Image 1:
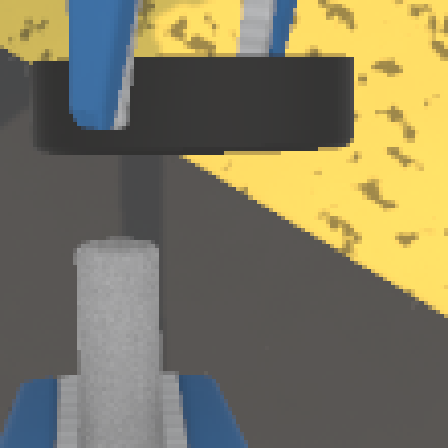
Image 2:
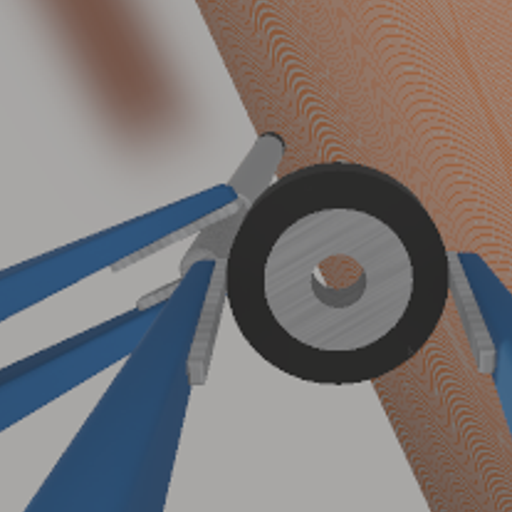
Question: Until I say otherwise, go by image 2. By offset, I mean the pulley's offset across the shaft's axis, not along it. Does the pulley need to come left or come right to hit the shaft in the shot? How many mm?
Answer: Left, 25.8 mm

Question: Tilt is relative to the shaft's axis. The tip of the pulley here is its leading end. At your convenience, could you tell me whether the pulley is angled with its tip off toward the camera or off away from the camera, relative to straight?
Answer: Away

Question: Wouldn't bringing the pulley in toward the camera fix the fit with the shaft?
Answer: No

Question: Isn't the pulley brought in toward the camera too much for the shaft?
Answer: Yes
